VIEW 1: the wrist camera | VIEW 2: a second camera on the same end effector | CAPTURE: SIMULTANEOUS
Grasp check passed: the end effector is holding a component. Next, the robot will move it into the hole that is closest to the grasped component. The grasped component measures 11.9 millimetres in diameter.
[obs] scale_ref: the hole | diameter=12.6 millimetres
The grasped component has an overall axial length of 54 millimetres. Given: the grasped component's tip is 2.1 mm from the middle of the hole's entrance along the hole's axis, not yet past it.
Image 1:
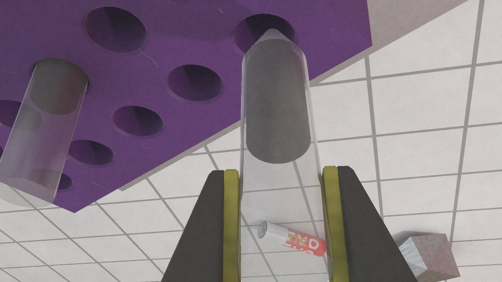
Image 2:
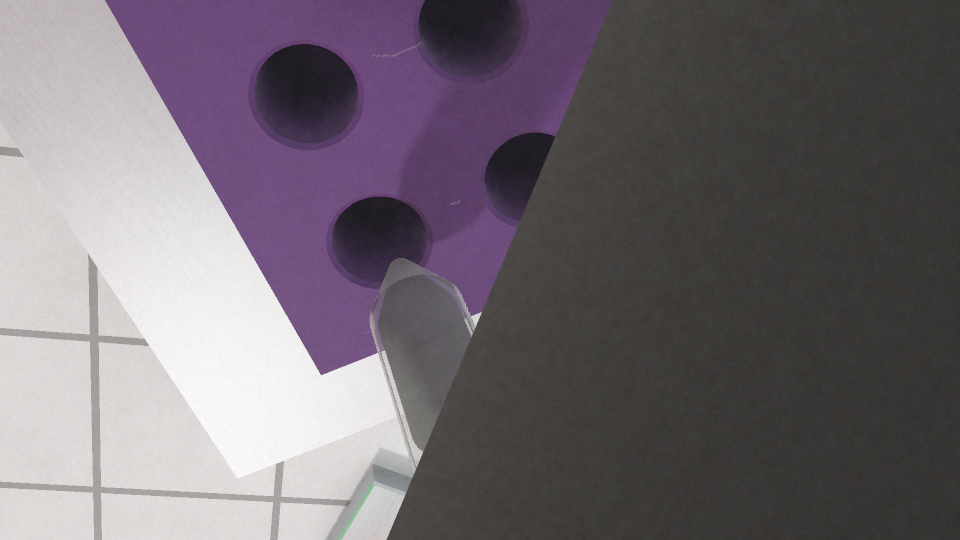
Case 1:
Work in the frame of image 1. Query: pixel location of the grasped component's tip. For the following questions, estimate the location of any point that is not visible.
(272, 34)

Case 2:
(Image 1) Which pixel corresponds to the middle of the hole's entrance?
(264, 39)

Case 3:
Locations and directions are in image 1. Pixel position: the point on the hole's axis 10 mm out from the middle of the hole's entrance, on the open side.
(262, 75)

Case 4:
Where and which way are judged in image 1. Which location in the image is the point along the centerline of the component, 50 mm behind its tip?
(284, 242)

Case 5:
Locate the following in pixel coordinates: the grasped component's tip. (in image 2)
(400, 267)

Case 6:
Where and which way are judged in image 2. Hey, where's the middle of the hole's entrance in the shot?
(379, 242)

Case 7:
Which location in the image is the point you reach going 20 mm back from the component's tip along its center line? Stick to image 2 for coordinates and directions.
(434, 361)

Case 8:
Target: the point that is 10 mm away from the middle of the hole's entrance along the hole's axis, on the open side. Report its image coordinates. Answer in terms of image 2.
(380, 278)

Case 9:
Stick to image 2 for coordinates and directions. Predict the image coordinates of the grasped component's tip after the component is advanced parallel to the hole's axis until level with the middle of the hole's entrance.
(399, 260)

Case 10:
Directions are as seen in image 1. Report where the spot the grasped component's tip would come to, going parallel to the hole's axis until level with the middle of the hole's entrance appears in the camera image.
(272, 27)

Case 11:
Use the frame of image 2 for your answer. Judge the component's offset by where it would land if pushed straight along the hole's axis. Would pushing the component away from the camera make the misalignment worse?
Yes

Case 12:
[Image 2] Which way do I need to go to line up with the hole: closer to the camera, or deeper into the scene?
Closer to the camera.

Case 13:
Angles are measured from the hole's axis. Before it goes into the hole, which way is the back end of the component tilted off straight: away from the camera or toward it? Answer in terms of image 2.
The back end is tilted 7° away from the camera.

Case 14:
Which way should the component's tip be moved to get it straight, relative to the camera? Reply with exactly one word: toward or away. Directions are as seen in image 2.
away

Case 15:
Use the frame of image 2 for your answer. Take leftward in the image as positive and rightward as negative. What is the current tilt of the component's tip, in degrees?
10°

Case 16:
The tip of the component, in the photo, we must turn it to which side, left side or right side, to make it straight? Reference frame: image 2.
right

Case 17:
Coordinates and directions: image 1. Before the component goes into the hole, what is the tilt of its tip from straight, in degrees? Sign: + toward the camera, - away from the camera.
-11°

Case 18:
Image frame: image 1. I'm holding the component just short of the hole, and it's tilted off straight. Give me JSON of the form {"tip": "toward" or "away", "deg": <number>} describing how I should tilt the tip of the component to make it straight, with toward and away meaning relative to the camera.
{"tip": "toward", "deg": 11}

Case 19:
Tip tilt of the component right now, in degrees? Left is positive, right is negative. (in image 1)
+2°
